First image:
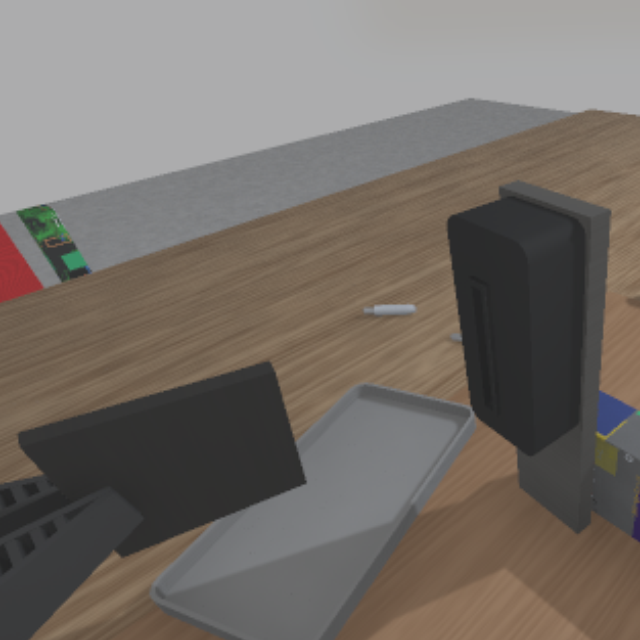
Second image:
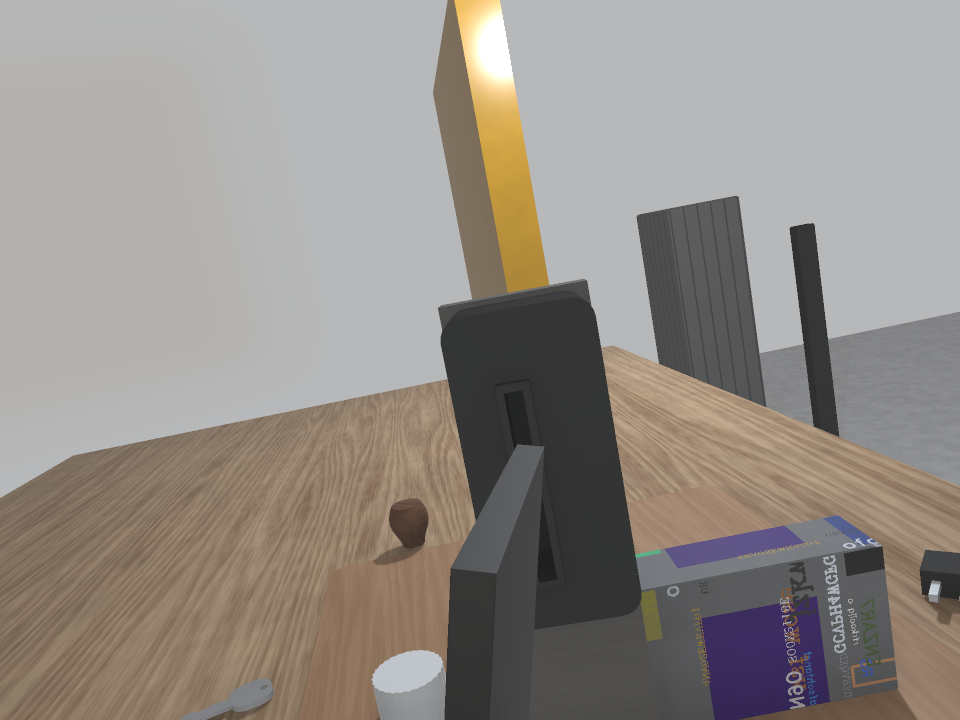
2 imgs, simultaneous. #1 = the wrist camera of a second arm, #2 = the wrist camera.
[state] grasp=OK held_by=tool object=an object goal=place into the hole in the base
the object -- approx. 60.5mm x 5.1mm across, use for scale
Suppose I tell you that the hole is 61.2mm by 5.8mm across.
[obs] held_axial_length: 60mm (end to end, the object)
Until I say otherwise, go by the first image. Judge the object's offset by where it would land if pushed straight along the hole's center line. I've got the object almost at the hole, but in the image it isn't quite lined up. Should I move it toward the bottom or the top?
bottom
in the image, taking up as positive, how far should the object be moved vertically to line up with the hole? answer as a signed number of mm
-7.2 mm
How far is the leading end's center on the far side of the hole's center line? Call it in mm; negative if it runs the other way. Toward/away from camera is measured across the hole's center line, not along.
-2.0
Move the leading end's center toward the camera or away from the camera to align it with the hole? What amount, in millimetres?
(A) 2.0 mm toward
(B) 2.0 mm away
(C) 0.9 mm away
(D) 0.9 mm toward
B
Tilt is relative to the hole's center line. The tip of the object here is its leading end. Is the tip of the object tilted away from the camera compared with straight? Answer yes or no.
no
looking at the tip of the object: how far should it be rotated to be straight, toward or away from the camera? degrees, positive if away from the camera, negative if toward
+3°
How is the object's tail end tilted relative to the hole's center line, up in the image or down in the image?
Up
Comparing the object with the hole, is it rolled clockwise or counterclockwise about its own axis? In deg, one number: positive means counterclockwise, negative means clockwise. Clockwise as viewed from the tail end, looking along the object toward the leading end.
-13
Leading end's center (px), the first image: [290, 429]
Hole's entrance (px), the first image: [483, 353]
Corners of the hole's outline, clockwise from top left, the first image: [471, 285], [480, 290], [492, 410], [484, 405]
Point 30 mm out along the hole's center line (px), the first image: [424, 383]
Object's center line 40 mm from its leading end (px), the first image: [156, 476]
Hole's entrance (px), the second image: [531, 488]
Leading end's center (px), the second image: [522, 597]
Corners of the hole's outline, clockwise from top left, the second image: [503, 393], [522, 390], [557, 579], [539, 582]
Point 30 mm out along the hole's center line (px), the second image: [534, 526]
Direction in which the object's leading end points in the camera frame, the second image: [0.17, -0.11, 0.98]
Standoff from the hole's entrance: 81.4 mm
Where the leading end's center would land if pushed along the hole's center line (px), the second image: [517, 468]
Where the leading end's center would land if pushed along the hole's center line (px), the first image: [477, 336]
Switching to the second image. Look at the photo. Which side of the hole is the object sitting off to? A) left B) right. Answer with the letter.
A
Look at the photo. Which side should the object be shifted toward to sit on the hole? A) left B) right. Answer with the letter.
B
